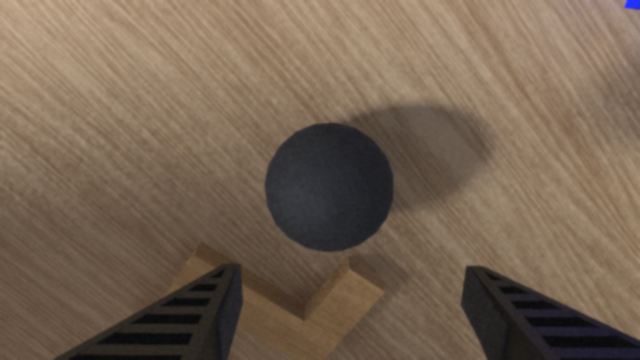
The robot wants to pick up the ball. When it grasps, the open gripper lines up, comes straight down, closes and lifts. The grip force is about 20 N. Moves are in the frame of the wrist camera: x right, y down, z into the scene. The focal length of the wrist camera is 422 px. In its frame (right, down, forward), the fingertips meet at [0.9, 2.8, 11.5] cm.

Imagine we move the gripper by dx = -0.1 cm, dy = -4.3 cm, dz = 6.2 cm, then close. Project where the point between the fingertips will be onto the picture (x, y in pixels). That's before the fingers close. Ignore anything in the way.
[338, 144]

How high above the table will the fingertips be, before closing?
4.7 cm

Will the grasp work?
No.

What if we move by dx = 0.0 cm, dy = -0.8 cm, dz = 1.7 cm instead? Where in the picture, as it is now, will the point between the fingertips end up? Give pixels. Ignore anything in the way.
[348, 244]

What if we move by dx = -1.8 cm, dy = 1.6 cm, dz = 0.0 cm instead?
[287, 342]

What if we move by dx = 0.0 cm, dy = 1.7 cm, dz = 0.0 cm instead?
[352, 346]

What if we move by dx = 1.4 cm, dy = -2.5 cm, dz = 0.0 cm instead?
[405, 191]

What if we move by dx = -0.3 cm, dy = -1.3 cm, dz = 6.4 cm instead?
[334, 215]

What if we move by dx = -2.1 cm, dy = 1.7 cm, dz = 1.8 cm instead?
[280, 325]

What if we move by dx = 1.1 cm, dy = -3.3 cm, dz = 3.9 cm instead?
[374, 168]
